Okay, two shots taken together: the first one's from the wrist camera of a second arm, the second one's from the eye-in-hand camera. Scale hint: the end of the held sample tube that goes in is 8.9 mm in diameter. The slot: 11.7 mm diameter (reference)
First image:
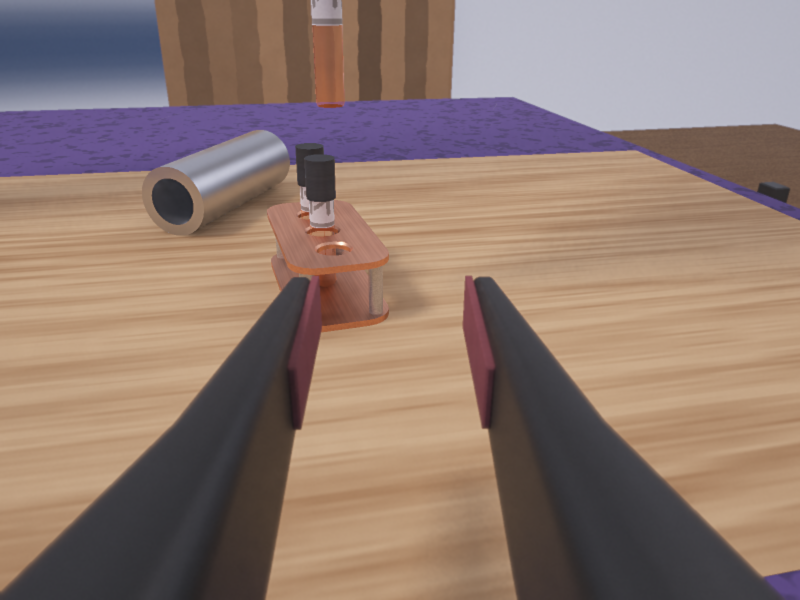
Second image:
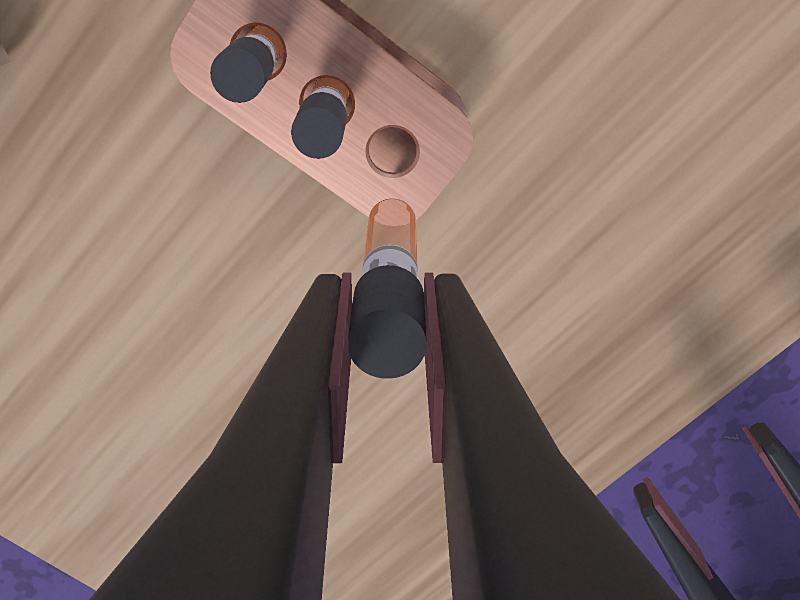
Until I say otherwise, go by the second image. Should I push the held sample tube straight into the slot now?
Yes. It's lined up and straight, so guide it straight in.
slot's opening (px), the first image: (333, 248)
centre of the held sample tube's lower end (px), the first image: (330, 105)
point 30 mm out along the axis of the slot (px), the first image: (330, 162)
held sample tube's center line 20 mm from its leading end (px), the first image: (327, 37)
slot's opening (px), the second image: (392, 151)
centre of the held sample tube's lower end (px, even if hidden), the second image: (392, 219)
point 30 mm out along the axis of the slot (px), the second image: (392, 192)
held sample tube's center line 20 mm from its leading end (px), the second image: (390, 261)
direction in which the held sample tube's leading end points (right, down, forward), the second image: [0.01, -0.44, 0.90]
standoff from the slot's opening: 47.7 mm
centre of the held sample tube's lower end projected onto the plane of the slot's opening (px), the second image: (393, 148)
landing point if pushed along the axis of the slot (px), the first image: (335, 247)

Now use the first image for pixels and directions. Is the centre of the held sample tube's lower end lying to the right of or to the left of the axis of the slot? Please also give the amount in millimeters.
0.6 mm right
